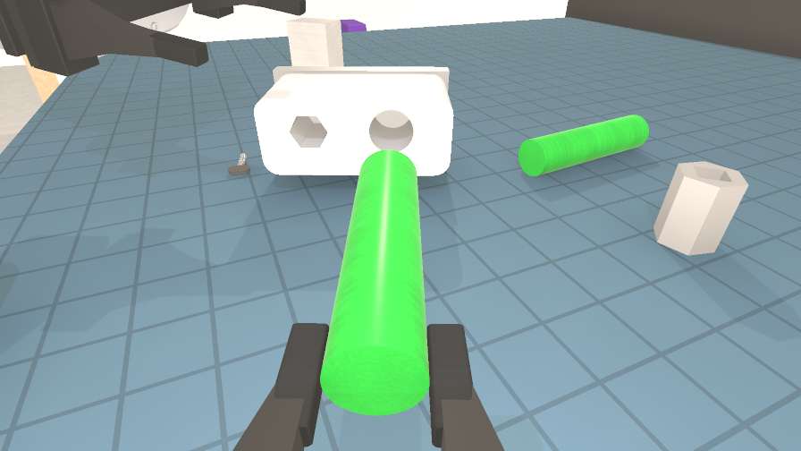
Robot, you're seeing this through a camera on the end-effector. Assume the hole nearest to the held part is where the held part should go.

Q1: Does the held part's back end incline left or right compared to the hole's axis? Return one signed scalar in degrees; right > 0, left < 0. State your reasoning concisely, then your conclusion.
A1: Tip at [388, 176]
50 mm back along its center line: [383, 249]
If it were straight, that would be at [383, 249]
The difference has a component of 0.0 px left
At about 3.23 px/mm, that's 0.0 / 3.23 = 0.0 mm
Its back end leans asin(0.0 / 50) = 0° that way
Answer: 0
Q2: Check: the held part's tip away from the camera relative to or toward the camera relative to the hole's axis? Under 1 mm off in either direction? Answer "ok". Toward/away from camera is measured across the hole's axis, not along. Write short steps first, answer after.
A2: Tip at [388, 176], hole at [391, 132]
Gap along the axis ≈ 61.7 mm
Pushed straight in, it lands at [391, 124]
Its miss has a component of 8.6 px toward the camera
Scale that way ≈ 1.81 px/mm
Offset = 8.6 / 1.81 = 4.8 mm
Answer: Toward
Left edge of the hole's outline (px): [369, 131]
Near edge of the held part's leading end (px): [390, 149]
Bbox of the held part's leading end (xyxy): [359, 150, 416, 201]
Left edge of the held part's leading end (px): [359, 174]
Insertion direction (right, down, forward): [0.01, -0.55, 0.84]
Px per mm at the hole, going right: 1.9
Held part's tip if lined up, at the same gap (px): [387, 187]
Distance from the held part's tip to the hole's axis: 4.8 mm
